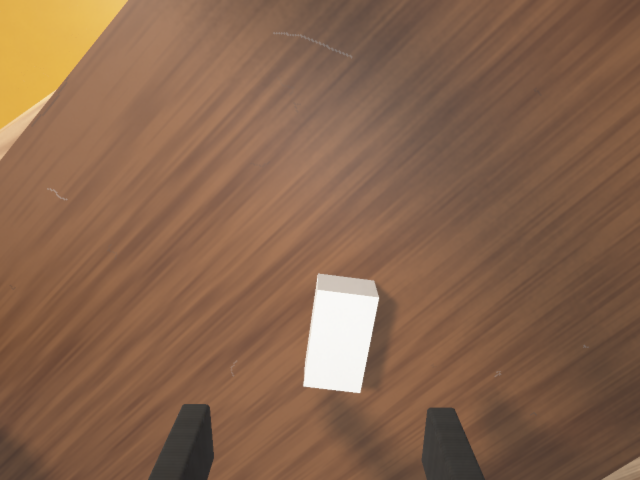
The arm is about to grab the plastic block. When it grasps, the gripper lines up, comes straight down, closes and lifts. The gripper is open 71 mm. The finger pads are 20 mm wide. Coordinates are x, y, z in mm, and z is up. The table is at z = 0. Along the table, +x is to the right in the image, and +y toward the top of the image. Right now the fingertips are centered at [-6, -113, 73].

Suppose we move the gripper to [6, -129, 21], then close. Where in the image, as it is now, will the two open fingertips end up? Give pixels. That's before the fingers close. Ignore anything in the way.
[269, 376] and [421, 379]

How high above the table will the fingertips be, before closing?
21 mm

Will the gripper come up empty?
Yes
